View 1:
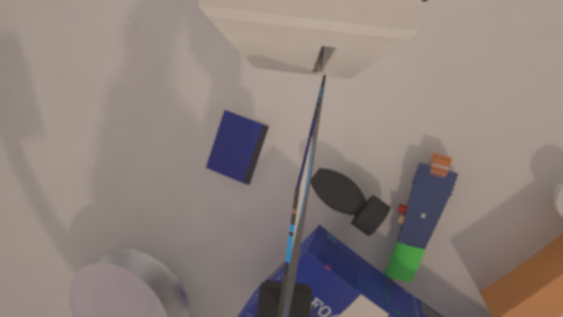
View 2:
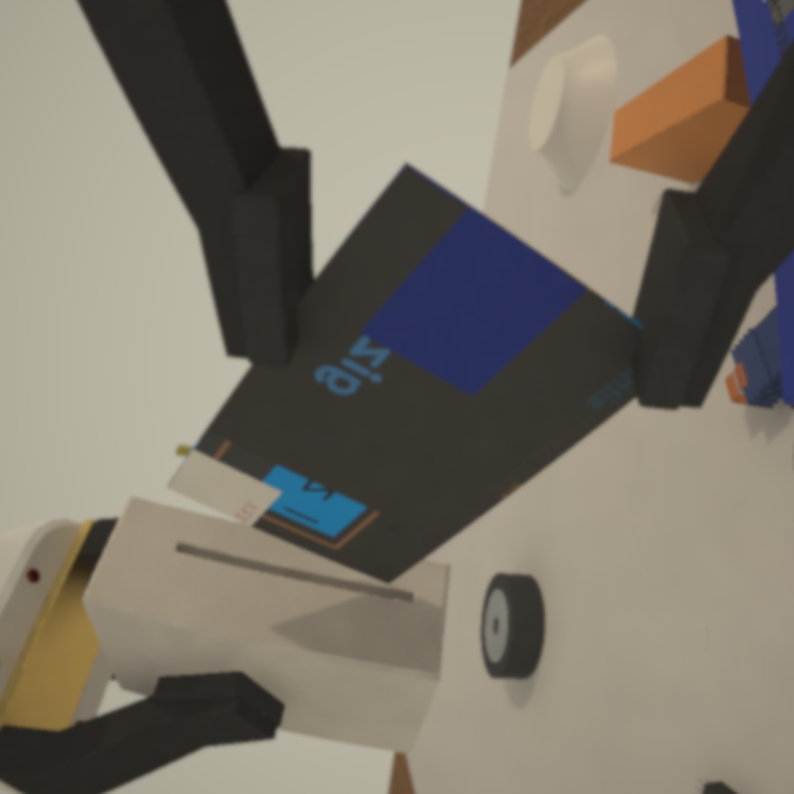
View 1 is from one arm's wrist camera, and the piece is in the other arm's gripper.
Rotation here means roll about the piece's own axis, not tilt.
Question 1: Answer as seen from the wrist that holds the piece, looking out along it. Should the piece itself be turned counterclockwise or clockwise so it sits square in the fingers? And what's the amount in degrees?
5 deg clockwise
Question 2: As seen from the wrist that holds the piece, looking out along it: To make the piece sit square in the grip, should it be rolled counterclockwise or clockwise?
clockwise
